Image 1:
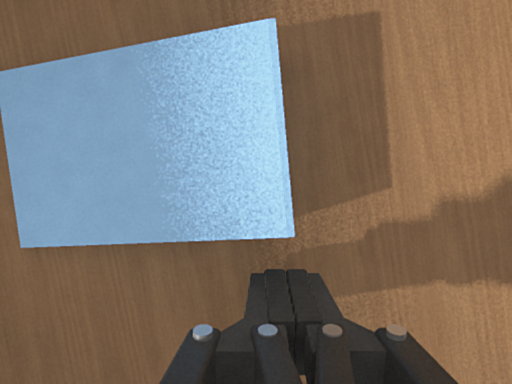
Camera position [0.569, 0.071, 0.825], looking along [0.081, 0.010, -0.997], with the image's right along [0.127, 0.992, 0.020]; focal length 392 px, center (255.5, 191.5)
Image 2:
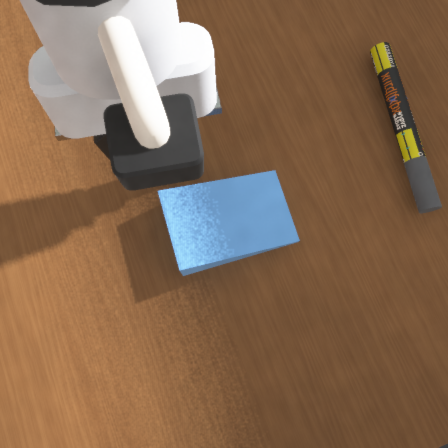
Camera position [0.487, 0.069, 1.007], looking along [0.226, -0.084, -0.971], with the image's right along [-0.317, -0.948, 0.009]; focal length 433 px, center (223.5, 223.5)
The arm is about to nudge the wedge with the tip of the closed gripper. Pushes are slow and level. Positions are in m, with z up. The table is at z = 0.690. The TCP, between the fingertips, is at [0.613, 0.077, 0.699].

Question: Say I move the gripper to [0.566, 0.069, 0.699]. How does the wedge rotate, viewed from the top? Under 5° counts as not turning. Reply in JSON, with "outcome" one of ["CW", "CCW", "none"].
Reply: {"outcome": "CCW"}

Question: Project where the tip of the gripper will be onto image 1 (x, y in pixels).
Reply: [241, 150]

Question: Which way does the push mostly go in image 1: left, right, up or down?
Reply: up

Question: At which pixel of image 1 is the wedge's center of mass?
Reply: [176, 144]
